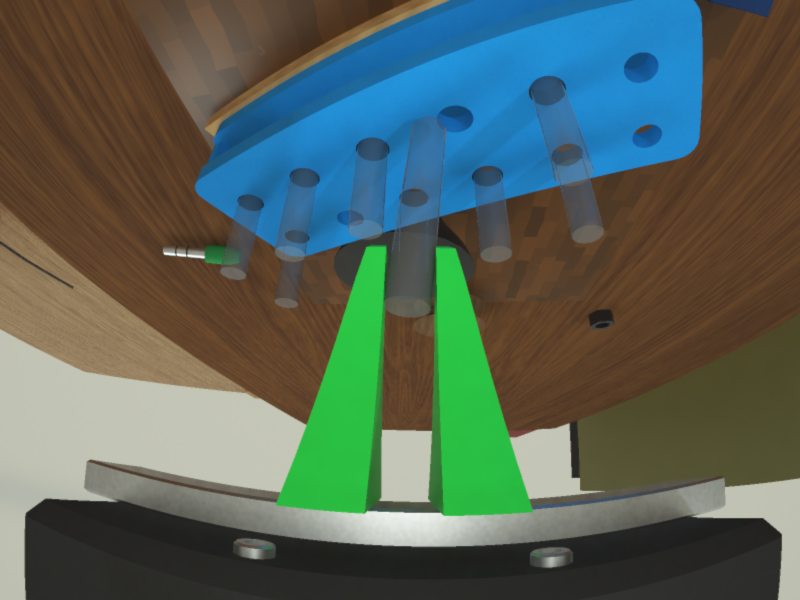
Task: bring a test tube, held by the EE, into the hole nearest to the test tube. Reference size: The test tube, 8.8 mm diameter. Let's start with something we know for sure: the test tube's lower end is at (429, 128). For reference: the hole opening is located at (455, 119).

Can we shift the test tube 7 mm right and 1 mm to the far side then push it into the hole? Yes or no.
No. Tilt the test tube's back end 5° right and 4° to the far side, pivoting on its tip. Then make that move, and guide it straight in.
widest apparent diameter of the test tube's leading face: 31 px
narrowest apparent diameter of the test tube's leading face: 23 px
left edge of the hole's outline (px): (436, 120)
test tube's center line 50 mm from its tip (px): (407, 300)
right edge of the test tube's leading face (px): (444, 128)
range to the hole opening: 11.3 cm
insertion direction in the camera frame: [0.03, -0.91, 0.42]
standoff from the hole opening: 4 mm
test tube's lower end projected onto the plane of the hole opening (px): (429, 117)
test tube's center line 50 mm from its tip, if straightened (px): (432, 308)
